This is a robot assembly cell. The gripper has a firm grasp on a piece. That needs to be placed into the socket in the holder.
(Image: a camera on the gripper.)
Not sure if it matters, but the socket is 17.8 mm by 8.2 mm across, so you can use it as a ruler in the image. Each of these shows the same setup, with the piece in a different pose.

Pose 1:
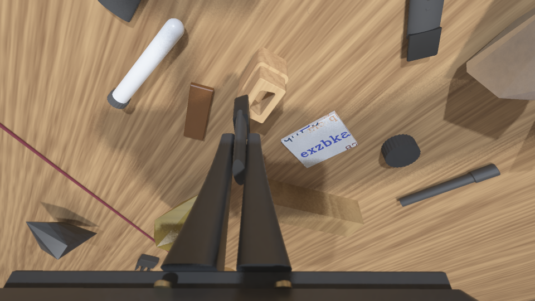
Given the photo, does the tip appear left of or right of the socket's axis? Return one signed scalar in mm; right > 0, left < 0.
-10

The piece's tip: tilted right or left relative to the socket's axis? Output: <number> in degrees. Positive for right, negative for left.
-3

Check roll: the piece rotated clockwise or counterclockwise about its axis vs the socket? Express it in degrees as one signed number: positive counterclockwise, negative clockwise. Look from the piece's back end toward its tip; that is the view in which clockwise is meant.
+31

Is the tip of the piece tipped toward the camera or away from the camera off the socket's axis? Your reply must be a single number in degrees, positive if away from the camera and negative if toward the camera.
-2

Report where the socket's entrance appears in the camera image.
(261,102)

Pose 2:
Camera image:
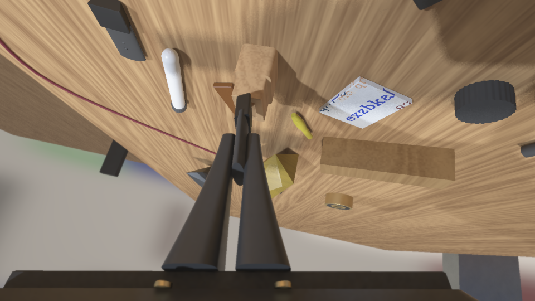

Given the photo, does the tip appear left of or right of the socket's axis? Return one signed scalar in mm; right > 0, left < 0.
-3

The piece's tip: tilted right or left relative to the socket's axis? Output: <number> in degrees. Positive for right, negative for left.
-7

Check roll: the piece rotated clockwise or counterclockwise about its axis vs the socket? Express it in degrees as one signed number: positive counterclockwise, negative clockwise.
0

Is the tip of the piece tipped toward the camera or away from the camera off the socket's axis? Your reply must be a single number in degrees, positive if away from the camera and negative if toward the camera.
+22

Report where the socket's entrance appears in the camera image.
(248,109)

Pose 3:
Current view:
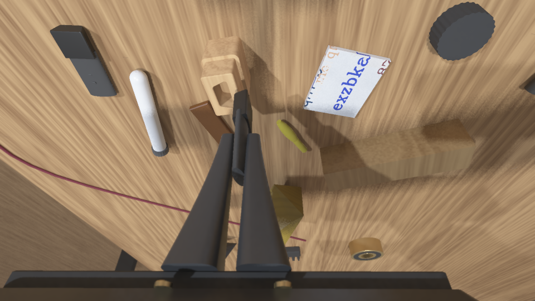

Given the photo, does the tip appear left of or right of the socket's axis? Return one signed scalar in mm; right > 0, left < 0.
+10

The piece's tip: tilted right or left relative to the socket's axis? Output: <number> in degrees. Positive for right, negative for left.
-2

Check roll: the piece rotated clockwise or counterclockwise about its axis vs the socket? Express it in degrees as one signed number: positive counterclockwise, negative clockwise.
-3

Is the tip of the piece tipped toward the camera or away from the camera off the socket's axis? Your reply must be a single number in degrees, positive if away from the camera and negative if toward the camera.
-6

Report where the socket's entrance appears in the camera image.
(223,96)

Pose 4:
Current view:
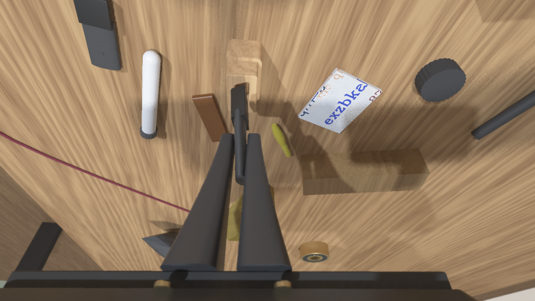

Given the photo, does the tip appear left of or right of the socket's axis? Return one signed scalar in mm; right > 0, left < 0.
-1

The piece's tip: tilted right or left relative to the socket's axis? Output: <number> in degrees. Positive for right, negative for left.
-7

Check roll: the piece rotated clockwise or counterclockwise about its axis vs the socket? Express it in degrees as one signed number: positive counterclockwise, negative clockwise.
+6

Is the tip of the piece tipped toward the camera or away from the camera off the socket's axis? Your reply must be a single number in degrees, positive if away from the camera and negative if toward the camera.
-17

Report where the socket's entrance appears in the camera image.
(241,95)

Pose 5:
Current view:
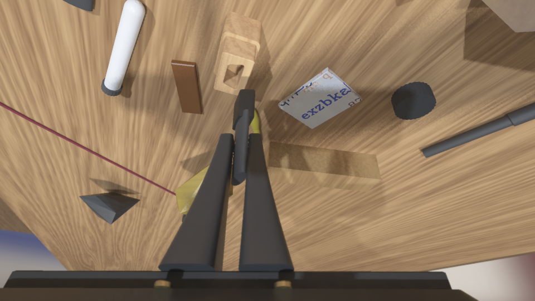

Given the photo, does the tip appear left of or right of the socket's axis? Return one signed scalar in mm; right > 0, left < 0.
+7

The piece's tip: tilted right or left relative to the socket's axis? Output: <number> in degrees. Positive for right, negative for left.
-3

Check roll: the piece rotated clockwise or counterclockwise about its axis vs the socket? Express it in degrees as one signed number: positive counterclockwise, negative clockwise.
-1

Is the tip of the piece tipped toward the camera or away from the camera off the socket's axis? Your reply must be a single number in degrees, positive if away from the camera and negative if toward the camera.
-6

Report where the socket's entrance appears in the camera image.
(232,76)

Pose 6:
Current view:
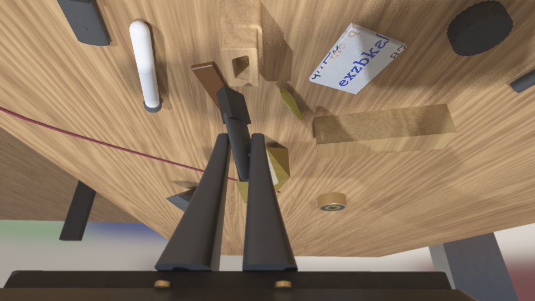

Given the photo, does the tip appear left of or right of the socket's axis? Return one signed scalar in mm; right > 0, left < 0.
-5

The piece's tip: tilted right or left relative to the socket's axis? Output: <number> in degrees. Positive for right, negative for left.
-17

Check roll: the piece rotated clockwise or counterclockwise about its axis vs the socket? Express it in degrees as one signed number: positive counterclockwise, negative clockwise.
+30

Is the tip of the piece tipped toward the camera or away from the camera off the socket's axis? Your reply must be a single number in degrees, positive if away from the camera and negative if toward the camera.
-11

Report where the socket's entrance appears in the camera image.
(241,69)
